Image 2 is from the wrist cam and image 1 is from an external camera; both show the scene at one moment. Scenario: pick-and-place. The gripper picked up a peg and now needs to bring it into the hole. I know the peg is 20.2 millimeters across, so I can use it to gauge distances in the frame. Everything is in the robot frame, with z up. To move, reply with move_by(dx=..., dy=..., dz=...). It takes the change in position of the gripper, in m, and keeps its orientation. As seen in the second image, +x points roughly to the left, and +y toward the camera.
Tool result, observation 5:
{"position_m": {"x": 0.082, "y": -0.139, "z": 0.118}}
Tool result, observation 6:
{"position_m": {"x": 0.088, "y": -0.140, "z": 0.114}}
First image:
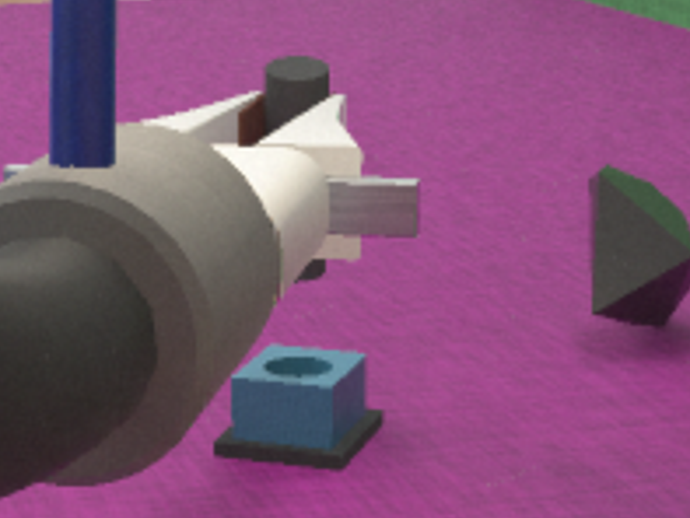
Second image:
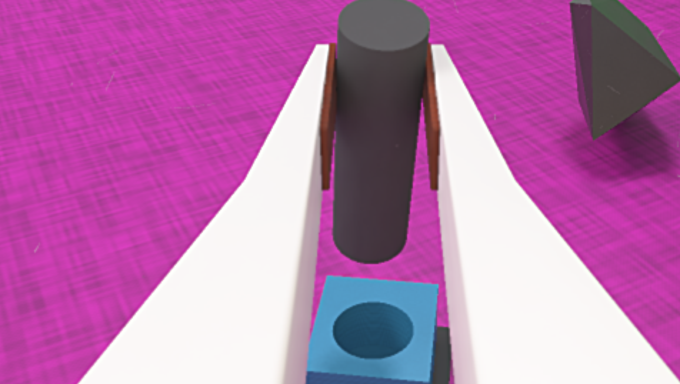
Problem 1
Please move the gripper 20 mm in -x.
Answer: move_by(dx=-0.020, dy=0.000, dz=0.000)
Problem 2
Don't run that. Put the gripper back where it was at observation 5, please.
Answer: move_by(dx=-0.006, dy=0.001, dz=0.004)
